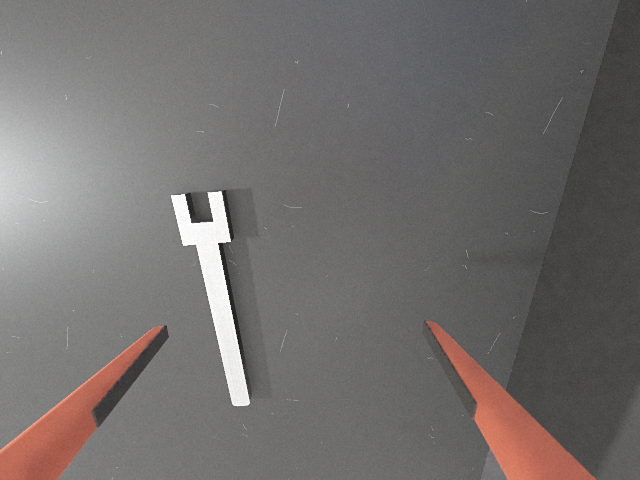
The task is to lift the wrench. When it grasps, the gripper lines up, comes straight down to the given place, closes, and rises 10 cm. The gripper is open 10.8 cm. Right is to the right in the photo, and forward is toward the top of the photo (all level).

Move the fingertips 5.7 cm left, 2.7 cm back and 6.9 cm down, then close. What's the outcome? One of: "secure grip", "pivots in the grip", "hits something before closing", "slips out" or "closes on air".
secure grip

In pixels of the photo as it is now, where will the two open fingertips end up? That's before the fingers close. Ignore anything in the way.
(140, 302) and (299, 300)

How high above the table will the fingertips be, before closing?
0.4 cm
